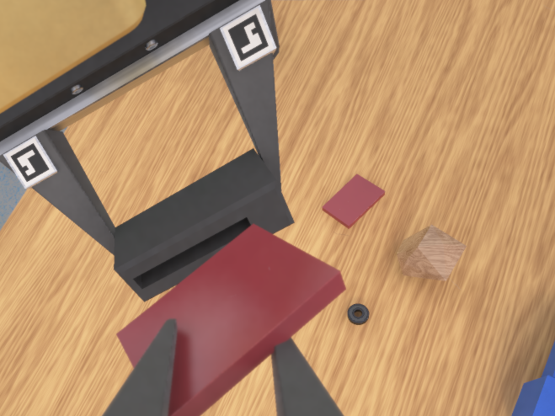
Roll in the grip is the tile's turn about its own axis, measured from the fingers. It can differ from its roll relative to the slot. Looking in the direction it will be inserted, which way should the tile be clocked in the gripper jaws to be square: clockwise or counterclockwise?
Clockwise

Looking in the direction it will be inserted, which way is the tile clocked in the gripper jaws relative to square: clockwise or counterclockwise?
Counterclockwise

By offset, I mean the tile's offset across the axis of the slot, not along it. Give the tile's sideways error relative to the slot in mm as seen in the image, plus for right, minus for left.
-3 mm

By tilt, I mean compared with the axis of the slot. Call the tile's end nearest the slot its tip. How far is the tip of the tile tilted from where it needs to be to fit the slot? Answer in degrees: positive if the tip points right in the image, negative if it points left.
-19°

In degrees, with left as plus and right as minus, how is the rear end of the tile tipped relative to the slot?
-19°

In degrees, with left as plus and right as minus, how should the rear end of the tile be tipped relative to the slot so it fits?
+19°

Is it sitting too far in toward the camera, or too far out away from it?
Too far in toward the camera

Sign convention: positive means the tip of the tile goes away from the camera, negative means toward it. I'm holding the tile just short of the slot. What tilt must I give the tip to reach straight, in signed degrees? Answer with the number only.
-8

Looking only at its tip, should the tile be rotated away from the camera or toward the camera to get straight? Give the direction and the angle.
Toward the camera, 8°

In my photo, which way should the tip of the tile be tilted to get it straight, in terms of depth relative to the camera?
Toward the camera
